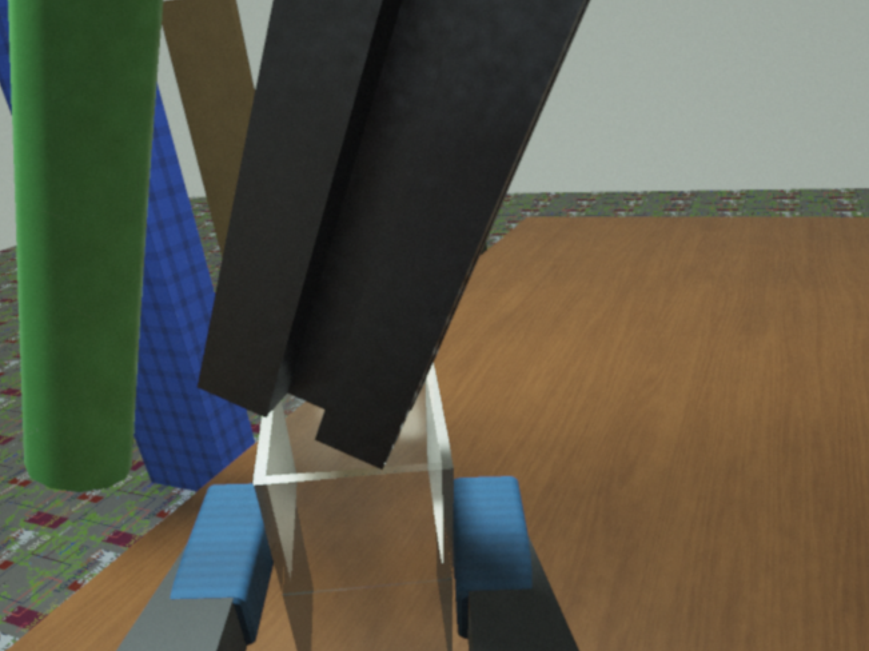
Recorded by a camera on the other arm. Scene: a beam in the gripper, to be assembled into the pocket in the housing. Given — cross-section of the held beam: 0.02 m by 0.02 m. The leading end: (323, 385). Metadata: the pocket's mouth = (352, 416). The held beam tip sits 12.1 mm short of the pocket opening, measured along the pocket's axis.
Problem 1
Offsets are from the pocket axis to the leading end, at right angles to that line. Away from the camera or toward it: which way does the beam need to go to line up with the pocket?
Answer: away
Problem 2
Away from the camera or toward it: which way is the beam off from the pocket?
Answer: toward
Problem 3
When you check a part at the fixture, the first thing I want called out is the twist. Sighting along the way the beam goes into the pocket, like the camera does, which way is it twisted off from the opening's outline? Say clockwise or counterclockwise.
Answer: clockwise
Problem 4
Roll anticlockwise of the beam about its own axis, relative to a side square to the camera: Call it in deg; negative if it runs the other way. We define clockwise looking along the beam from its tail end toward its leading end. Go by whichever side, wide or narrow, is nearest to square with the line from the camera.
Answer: -10
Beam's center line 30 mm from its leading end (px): (416, 102)
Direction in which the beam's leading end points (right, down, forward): [-0.36, 0.74, 0.57]
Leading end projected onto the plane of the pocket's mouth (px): (335, 466)
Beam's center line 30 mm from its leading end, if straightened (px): (278, 81)
